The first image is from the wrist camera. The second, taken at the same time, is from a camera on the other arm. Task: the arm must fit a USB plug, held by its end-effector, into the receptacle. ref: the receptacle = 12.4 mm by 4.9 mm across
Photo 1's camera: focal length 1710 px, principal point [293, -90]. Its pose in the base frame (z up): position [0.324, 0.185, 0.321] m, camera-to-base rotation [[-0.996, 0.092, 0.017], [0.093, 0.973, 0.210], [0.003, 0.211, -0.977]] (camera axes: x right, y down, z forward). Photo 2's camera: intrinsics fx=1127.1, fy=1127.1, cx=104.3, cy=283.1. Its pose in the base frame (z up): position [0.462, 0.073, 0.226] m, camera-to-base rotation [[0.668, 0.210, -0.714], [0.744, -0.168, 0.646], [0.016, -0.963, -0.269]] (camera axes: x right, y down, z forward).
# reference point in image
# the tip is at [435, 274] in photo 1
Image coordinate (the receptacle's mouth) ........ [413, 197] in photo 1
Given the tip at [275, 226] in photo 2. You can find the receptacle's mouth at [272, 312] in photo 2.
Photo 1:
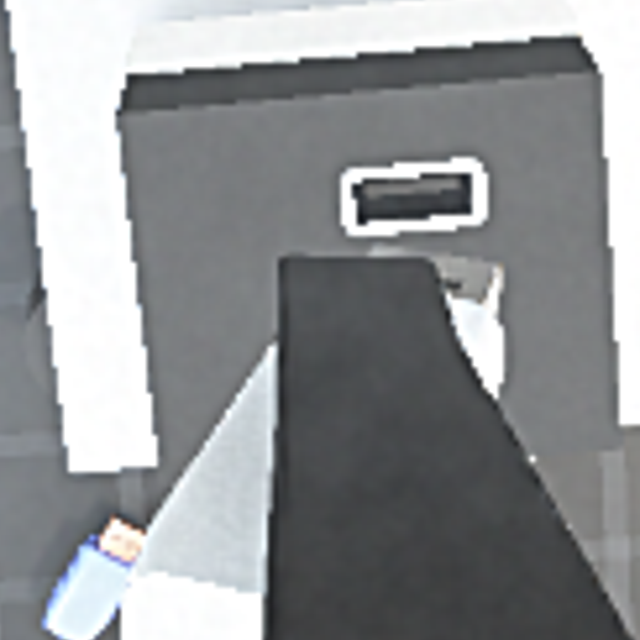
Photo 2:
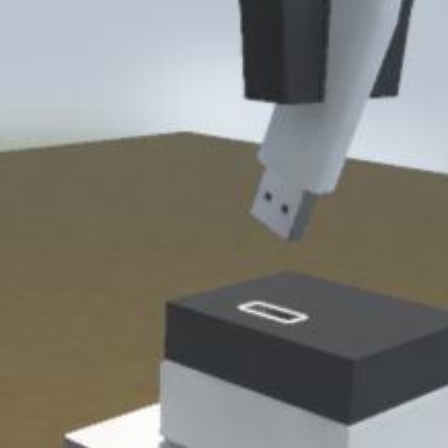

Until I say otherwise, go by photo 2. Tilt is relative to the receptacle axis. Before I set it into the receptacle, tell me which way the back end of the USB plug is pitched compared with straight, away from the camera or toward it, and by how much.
Toward the camera by 11°

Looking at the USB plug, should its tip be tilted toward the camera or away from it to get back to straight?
toward

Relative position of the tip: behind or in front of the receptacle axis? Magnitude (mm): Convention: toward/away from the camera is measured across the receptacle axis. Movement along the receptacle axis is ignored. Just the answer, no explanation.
behind, 0.7 mm

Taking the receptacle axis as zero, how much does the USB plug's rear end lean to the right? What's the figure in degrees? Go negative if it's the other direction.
+15

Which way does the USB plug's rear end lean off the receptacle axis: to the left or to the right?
right
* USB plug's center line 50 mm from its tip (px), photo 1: [253, 615]
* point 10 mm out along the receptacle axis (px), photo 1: [421, 236]
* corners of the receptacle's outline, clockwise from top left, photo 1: [351, 180], [472, 169], [475, 214], [355, 225]
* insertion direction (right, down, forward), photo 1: [0.00, -0.21, 0.98]
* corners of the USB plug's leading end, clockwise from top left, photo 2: [249, 213], [265, 212], [302, 240], [286, 242]
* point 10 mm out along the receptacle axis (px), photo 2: [275, 266]
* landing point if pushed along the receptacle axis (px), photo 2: [270, 311]
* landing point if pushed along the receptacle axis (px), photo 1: [420, 199]

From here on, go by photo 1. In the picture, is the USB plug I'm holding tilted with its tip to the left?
No

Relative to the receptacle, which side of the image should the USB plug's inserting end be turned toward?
Left
